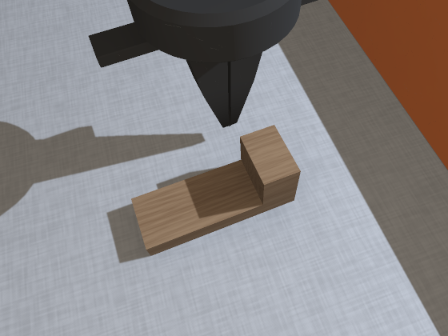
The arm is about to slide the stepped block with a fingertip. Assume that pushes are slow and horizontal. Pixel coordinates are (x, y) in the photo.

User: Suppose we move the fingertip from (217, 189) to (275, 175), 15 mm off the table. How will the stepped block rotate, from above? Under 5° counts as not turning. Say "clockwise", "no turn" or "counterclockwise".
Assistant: no turn
